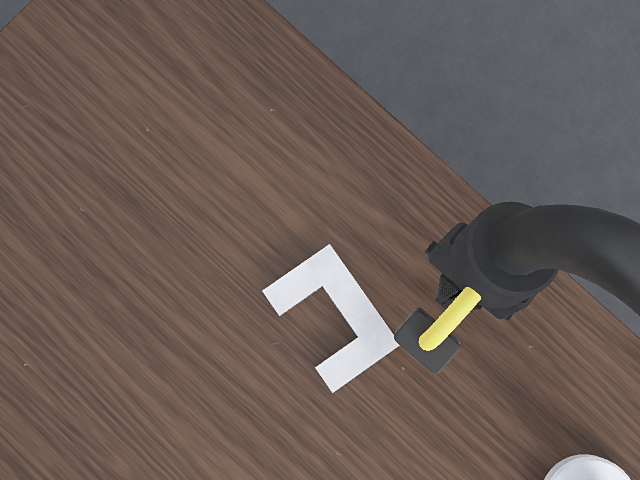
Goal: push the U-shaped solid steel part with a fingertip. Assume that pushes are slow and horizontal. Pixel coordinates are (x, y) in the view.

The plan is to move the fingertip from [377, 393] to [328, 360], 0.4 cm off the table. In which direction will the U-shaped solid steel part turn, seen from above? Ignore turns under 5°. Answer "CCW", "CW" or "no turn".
CW
